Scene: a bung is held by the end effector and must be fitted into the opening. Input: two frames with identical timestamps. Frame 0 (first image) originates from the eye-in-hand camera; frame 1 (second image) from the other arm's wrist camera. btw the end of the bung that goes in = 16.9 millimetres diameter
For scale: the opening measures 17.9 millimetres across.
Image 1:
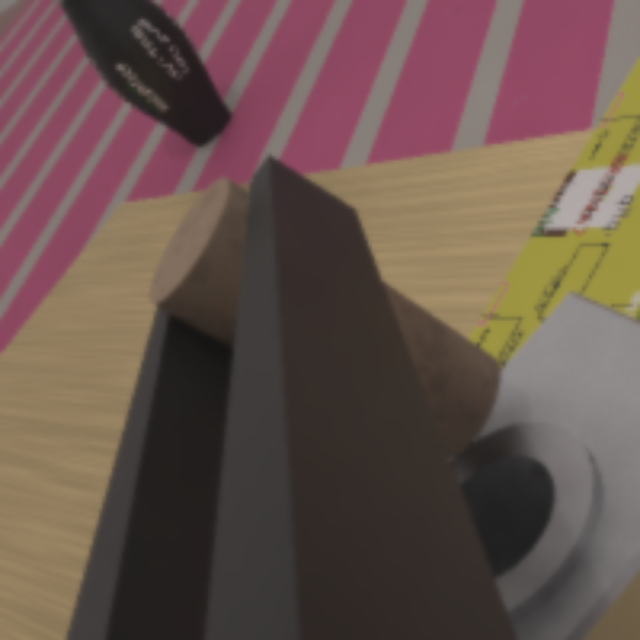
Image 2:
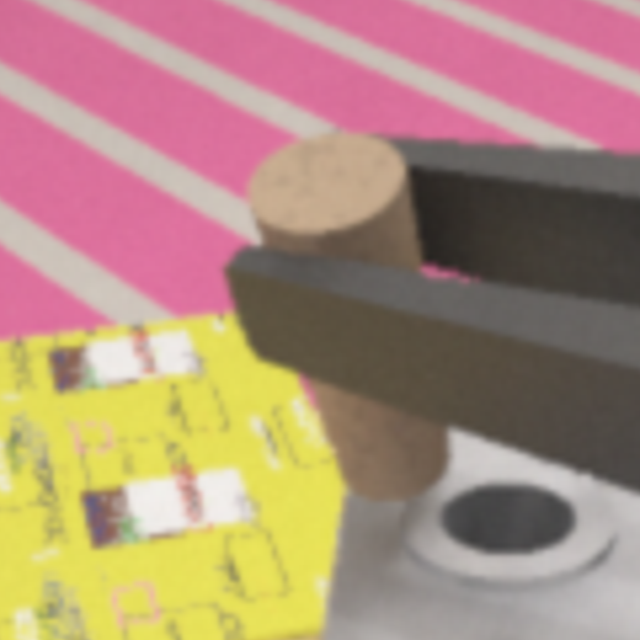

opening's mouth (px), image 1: [491, 518]
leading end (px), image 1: [463, 405]
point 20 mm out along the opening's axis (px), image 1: [389, 411]
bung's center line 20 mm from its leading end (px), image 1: [338, 330]
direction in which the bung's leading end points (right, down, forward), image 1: [0.82, 0.53, 0.19]
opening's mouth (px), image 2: [508, 517]
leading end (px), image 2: [395, 460]
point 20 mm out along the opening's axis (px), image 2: [509, 376]
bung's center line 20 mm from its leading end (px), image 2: [365, 341]
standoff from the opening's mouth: 0.31 cm
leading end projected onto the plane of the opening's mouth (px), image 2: [396, 481]
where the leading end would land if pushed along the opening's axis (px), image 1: [477, 421]
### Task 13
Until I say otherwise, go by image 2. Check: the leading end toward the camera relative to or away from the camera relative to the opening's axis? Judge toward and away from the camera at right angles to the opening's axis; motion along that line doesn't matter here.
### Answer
away
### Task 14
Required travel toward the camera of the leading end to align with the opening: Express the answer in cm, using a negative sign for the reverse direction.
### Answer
0.94
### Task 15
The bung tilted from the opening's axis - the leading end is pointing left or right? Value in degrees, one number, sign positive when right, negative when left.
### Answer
8
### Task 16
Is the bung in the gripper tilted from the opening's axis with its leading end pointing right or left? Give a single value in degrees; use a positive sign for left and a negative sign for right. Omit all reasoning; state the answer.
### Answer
-8
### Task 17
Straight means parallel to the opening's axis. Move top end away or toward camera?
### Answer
away
